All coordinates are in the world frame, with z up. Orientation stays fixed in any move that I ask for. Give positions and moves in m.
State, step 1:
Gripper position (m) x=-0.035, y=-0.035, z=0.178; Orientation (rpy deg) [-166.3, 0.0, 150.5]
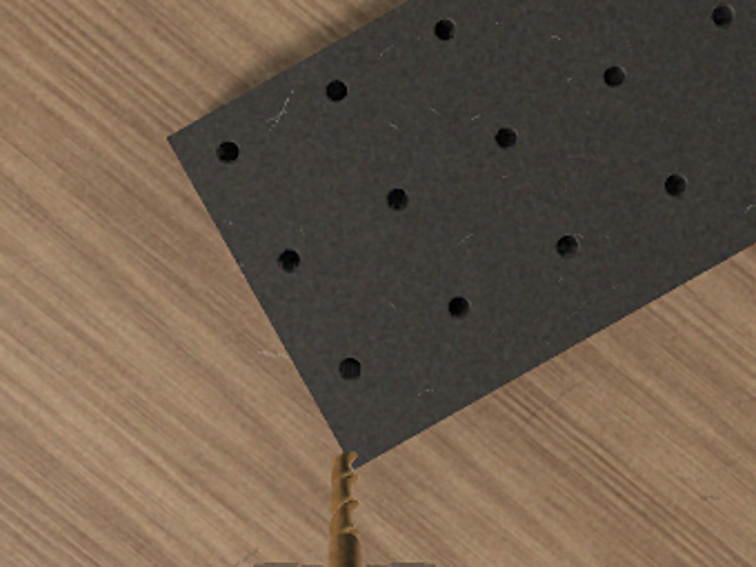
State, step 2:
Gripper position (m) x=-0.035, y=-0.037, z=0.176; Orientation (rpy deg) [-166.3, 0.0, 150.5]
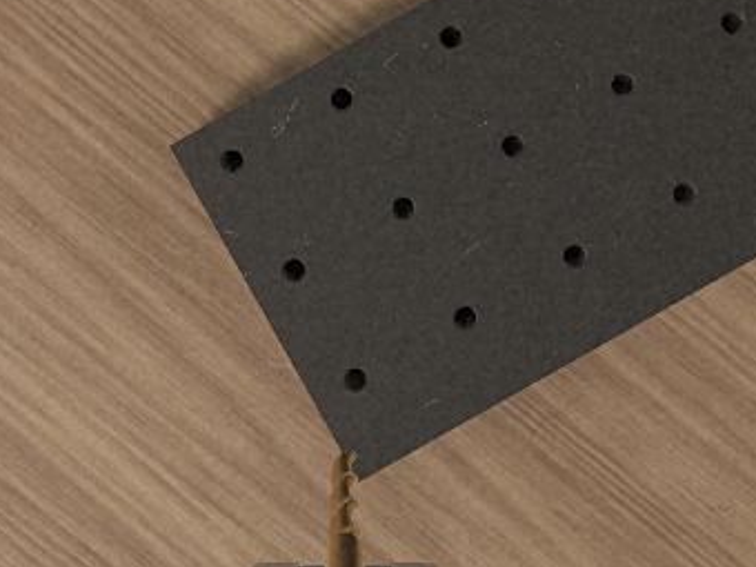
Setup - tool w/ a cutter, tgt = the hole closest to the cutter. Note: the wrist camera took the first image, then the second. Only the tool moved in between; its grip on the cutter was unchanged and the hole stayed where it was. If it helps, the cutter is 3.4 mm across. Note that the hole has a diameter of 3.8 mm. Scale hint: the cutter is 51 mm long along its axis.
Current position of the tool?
x=-0.035, y=-0.037, z=0.176
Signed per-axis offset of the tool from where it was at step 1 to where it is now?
x=0.000, y=-0.002, z=-0.002
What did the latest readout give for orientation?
[-166.3, 0.0, 150.5]
